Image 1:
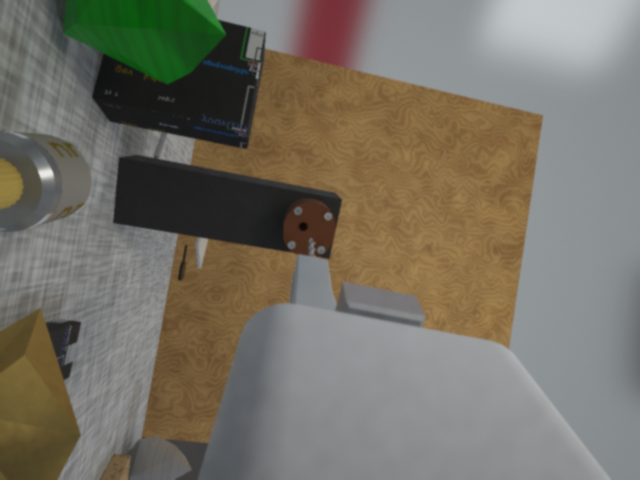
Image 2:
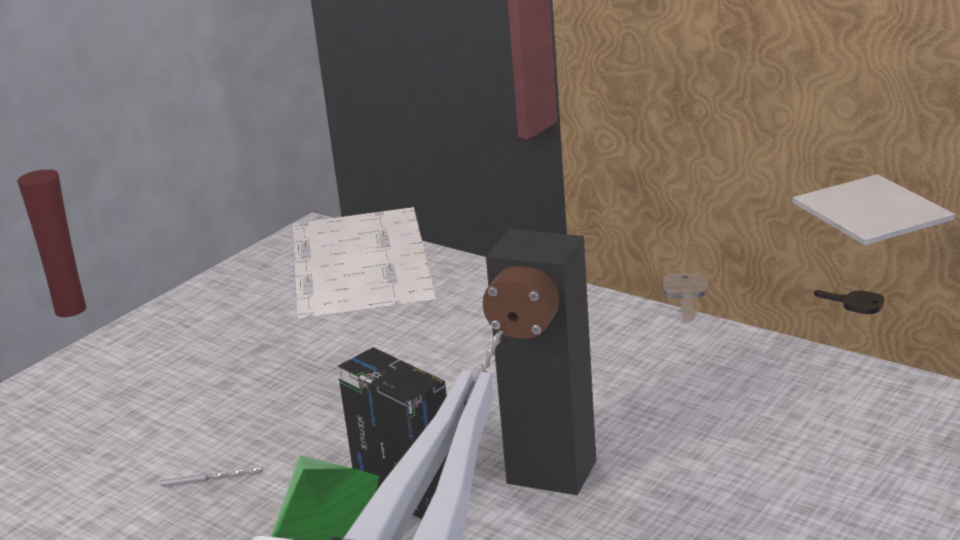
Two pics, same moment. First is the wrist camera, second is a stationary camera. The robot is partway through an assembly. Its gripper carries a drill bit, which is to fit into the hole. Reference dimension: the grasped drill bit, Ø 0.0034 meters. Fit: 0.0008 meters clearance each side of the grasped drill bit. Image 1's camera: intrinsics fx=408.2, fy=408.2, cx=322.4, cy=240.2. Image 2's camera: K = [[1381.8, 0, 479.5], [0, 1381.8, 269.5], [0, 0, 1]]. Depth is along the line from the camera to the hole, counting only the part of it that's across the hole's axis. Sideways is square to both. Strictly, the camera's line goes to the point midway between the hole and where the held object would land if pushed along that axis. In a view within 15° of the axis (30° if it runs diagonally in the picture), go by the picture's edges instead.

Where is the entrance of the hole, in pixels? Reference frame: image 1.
(303, 226)

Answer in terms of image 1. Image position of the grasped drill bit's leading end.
(312, 241)

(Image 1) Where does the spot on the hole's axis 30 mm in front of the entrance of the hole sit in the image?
(307, 240)

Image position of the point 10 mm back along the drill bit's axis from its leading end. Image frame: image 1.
(312, 248)

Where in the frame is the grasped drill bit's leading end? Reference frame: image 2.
(500, 333)

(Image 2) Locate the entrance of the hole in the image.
(512, 317)

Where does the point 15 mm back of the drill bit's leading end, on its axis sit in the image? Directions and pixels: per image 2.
(490, 353)

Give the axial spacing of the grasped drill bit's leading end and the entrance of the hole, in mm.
19.7

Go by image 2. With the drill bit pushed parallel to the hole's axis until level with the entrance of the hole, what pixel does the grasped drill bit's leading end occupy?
(516, 310)

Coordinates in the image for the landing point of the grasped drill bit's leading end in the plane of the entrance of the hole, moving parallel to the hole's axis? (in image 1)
(308, 231)

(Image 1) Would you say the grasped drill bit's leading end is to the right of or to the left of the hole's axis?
right

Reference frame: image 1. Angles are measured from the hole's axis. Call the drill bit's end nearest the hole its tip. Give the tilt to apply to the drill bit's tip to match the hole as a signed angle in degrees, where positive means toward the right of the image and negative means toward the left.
-4.8°

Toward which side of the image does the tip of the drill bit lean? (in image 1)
Right

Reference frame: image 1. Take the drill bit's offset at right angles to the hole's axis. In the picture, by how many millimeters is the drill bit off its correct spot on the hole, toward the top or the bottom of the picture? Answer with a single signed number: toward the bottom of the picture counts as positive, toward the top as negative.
+2.8 mm

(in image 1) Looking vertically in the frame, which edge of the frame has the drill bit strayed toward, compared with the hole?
The bottom edge

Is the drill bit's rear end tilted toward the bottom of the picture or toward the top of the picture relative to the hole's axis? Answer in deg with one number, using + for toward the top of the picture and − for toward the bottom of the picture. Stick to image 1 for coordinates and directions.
-5.4

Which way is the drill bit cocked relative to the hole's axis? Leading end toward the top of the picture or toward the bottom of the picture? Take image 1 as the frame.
up

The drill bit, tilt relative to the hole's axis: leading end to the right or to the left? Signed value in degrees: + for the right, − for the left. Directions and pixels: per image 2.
-7.2

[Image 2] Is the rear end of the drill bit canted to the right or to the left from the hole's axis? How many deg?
7.2° right
